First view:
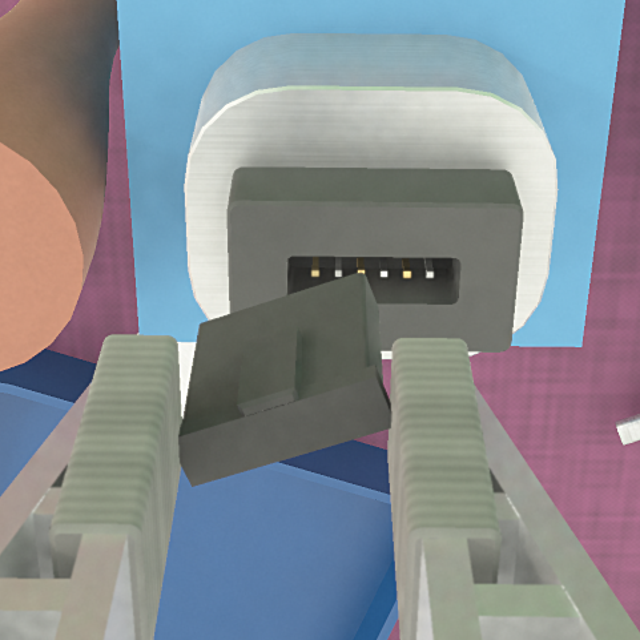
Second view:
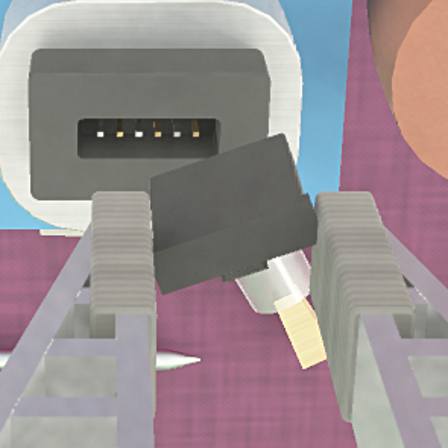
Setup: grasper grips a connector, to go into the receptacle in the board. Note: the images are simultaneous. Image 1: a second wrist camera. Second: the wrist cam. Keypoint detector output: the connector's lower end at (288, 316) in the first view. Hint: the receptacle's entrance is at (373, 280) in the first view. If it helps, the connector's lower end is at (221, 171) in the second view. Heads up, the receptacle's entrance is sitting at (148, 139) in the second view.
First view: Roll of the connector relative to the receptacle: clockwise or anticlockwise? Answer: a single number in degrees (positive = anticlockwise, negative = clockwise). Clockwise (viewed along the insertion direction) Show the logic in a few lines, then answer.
Across its leading end, its midline runs from (207, 342) to (371, 290)
Matched to the receptacle, that would run from (200, 315) to (376, 317)
So it's rolled about 21° anticlockwise
Answer: 21

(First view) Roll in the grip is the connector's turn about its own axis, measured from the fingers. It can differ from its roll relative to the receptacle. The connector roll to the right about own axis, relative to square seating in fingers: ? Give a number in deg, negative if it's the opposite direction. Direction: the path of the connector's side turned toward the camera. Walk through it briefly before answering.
Across its leading end, its midline runs from (207, 342) to (371, 290)
Square in the fingers, that would run from (200, 315) to (376, 317)
So it's rolled about 21° to the left
Answer: -21

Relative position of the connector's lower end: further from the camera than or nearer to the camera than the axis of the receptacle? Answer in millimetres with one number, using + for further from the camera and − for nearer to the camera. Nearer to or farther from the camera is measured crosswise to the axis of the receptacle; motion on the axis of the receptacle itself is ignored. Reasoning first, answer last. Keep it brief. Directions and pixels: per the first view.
The first view: leading end at (288, 316), receptacle at (373, 280)
The second view: leading end at (221, 171), receptacle at (148, 139)
Let g be the gap along the axis, d the offset away from the first view's camera, and s the offset to the right in the first view
s ≈ -8.9 mm
In the first view it looks 3.1 mm out along the axis: 0.48 g + 0.88 d + 0.06 s = 3.1
In the second view it looks 4.7 mm out along the axis: 0.4 g - 0.91 d - 0.05 s = 4.7
Solving: g = 8.9 mm, d = -0.7 mm
Answer: -0.7

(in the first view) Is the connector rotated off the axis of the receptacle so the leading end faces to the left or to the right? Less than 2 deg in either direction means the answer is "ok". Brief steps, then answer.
Leading end at (288, 316)
20 mm back along its center line: (281, 429)
If it were straight, that would be at (282, 429)
The difference has a component of 0.4 px to the left
At about 11.27 px/mm, that's 0.4 / 11.27 = 0.0 mm
Its rear end leans asin(0.0 / 20) = 0° that way
Answer: ok
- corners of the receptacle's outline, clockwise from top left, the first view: (286, 255), (461, 257), (458, 304), (286, 302)
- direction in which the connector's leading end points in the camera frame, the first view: [0.01, -0.49, 0.87]
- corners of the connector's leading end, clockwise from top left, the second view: (147, 177), (283, 130), (296, 165), (160, 210)
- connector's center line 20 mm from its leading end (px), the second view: (234, 245)
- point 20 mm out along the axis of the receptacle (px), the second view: (153, 206)
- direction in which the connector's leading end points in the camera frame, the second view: [0.00, -0.41, 0.91]
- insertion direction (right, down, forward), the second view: [0.00, -0.41, 0.91]
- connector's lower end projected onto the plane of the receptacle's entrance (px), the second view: (216, 142)
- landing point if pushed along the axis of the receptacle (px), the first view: (290, 275)
